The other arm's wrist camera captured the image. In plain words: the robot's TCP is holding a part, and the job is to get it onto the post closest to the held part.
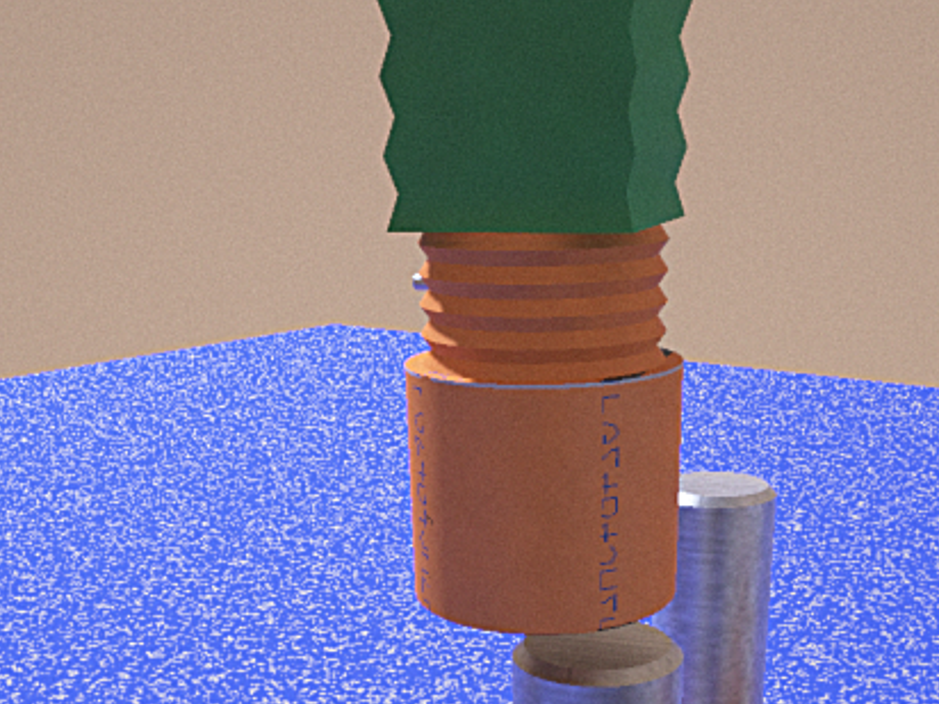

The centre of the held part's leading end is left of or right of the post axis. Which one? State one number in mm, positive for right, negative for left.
-4.7

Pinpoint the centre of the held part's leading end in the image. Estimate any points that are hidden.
(544, 590)

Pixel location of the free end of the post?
(597, 642)

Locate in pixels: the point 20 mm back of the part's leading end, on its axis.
(543, 362)

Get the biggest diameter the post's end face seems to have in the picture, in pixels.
147

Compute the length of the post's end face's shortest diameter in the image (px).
53

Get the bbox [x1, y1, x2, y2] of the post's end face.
[524, 617, 671, 669]

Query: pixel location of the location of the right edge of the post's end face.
(671, 642)

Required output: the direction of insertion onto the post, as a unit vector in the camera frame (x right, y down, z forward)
[0.02, 0.92, 0.39]

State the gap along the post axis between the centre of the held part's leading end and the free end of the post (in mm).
4.7

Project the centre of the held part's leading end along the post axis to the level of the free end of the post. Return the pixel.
(545, 639)
